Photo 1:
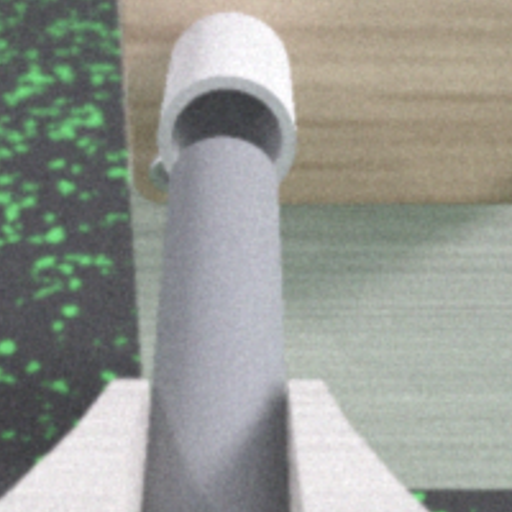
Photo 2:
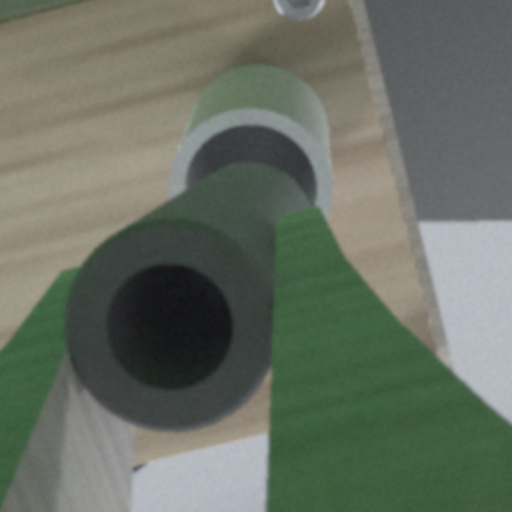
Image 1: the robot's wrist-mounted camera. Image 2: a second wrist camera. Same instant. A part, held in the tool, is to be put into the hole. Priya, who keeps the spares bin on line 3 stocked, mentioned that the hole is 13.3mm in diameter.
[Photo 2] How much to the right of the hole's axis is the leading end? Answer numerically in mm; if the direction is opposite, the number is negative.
0.3
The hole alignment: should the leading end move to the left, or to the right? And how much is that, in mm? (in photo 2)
0.3 mm left
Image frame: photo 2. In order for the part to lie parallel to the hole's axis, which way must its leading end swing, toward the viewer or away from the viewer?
Toward
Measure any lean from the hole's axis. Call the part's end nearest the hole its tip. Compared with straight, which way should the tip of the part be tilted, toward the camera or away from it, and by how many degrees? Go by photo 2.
Toward the camera, 10°
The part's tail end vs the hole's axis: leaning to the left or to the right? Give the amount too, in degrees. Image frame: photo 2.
4° left
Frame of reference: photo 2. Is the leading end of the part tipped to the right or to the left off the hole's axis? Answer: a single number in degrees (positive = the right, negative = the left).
4
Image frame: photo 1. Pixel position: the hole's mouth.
[227, 142]
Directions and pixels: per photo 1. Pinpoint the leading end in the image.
[223, 183]
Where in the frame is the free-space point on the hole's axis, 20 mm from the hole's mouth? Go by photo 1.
[224, 218]
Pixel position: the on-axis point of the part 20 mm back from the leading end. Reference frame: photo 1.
[220, 306]
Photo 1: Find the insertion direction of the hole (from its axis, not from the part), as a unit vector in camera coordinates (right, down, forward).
[-0.03, -0.54, 0.84]
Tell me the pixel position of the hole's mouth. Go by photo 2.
[250, 189]
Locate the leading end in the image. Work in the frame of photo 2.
[249, 226]
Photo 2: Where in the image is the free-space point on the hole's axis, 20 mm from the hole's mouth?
[242, 251]
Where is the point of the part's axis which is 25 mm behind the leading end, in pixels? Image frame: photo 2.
[220, 263]
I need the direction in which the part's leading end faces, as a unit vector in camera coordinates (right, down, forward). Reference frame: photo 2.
[0.06, -0.07, 1.00]
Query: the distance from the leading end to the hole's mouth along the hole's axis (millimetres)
12.0
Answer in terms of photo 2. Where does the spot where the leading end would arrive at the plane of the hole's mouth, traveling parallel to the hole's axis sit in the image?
[253, 191]
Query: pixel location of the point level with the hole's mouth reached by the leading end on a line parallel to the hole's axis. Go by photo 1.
[225, 140]
